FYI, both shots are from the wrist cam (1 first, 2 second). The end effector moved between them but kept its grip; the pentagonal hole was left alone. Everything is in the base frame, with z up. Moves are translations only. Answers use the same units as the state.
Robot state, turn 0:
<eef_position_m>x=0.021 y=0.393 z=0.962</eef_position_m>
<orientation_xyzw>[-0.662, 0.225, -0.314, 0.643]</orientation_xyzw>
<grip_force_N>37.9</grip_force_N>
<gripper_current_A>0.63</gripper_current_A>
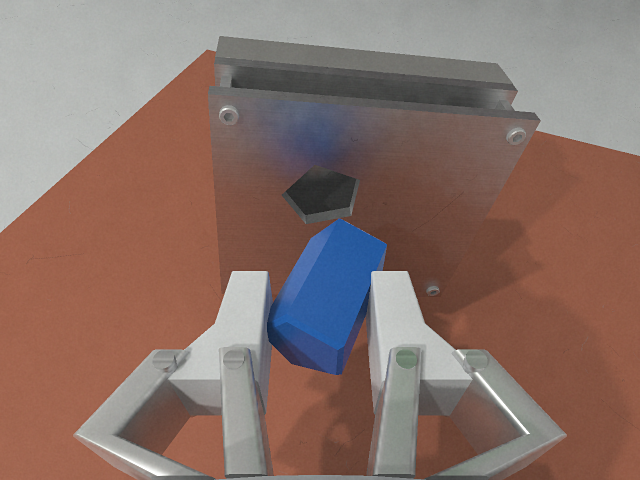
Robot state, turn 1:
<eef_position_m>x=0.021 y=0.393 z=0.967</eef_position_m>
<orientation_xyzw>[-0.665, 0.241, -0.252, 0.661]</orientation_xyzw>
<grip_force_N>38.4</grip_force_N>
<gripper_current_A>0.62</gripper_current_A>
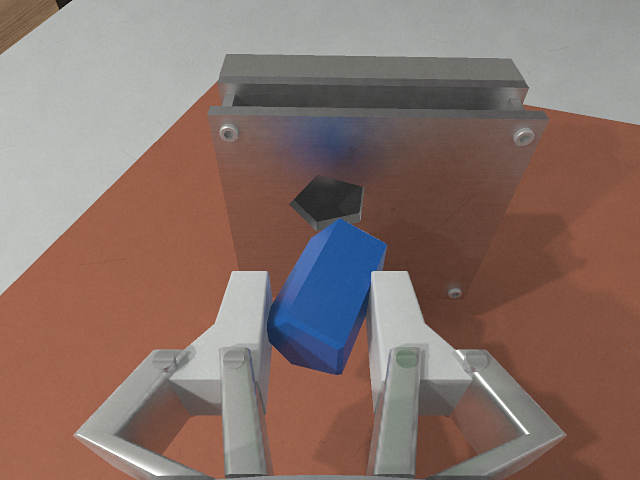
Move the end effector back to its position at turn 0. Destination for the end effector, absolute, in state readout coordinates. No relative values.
x=0.021 y=0.393 z=0.962
